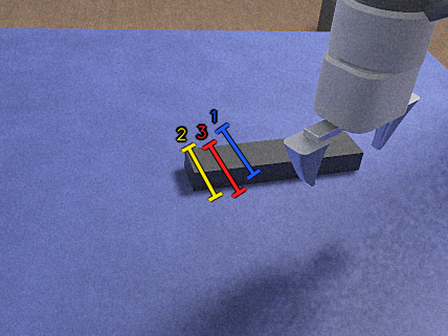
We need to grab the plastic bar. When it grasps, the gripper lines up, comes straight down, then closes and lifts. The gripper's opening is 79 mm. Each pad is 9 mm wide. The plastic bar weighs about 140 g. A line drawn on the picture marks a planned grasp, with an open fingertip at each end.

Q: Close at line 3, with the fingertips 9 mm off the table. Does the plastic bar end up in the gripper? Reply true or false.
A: true
